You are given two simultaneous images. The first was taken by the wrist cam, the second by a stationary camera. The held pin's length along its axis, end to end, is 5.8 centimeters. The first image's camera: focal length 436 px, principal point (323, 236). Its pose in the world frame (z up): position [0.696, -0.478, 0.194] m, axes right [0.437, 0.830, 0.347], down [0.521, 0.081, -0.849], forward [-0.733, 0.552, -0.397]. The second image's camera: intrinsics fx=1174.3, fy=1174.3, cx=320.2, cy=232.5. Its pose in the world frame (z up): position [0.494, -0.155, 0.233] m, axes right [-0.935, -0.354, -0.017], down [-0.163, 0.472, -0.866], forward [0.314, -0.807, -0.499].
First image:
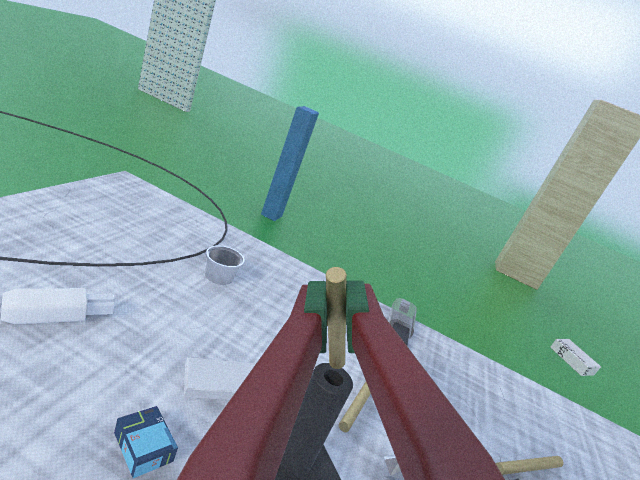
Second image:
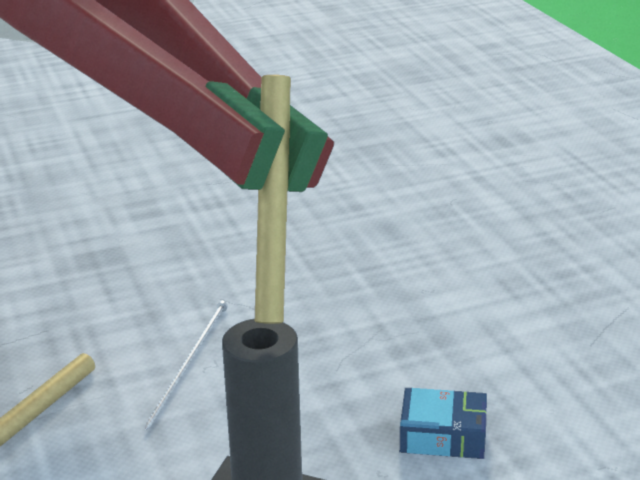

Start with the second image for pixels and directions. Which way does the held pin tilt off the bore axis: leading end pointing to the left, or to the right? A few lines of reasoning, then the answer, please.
Leading end at (269, 322)
50 mm back along its center line: (275, 110)
If it were straight, that would be at (260, 129)
The difference has a component of 17.4 px to the right
At about 4.44 px/mm, that's 17.4 / 4.44 = 3.9 mm
Its tail end leans asin(3.9 / 50) = 4° that way, so its leading end points to the left
Answer: left
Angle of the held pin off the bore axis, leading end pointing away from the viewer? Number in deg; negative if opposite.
-29
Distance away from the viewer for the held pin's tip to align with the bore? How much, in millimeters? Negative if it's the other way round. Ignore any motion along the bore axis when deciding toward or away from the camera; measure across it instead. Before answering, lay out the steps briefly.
The second image: leading end at (269, 322), bore at (259, 338)
The first image: leading end at (337, 362), bore at (333, 377)
Let g be the gap along the axis, d the offset away from the second image's camera, and s the offset to the right in the second image
s ≈ 2.4 mm
In the second image it looks 3.7 mm out along the axis: 0.82 g + 0.57 d = 3.7
In the first image it looks 6.4 mm out along the axis: 0.78 g - 0.6 d + 0.2 s = 6.4
Solving: g = 6.0 mm, d = -2.1 mm
Answer: 2.1
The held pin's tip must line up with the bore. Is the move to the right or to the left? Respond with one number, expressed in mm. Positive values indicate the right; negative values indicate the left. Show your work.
Leading end at (269, 322), bore at (259, 338)
Gap along the axis ≈ 6.0 mm
Pushed straight in, it lands at (269, 343)
Its miss has a component of 9.9 px to the right
Scale that way ≈ 4.18 px/mm
Offset = 9.9 / 4.18 = 2.4 mm
Answer: -2.4
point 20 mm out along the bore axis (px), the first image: (351, 342)
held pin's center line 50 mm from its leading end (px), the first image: (336, 289)
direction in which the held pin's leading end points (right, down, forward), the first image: [0.03, 0.71, 0.70]
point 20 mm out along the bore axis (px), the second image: (256, 267)
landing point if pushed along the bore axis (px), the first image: (332, 372)
